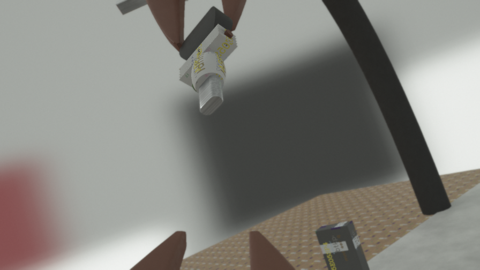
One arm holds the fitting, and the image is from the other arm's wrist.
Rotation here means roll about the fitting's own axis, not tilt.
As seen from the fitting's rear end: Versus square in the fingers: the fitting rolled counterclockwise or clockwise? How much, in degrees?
clockwise, 28 degrees
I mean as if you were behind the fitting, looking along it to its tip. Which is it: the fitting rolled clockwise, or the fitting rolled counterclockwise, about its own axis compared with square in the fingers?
clockwise
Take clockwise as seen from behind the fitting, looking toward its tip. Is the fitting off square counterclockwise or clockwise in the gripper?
clockwise
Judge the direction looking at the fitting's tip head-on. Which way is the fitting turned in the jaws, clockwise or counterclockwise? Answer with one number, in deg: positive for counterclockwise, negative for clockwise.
28
